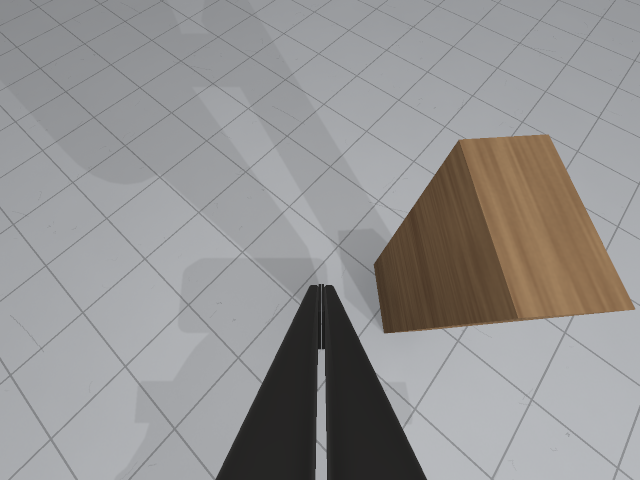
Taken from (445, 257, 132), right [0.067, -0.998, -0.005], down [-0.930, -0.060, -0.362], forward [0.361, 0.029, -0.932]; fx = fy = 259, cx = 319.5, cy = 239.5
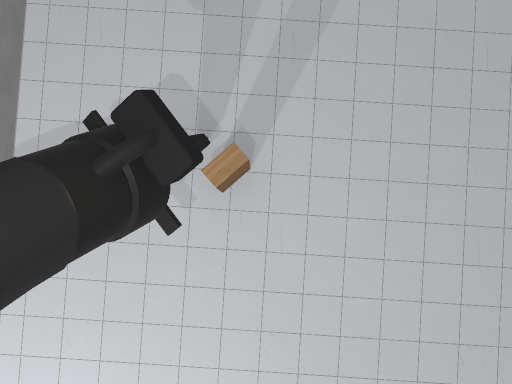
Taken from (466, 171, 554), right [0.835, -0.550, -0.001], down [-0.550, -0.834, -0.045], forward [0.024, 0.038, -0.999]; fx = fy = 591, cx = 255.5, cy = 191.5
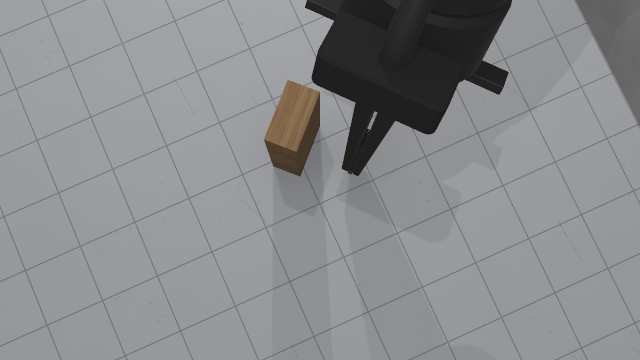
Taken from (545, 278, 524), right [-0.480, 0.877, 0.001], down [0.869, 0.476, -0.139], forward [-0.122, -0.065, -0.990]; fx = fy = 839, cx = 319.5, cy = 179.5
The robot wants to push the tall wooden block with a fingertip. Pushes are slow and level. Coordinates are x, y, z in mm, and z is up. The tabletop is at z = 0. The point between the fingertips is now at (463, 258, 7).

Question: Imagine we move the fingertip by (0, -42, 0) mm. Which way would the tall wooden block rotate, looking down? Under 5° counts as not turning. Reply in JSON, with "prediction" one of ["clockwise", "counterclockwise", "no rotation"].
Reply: {"prediction": "counterclockwise"}

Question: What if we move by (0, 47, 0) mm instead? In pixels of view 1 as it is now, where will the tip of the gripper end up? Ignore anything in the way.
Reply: (224, 293)
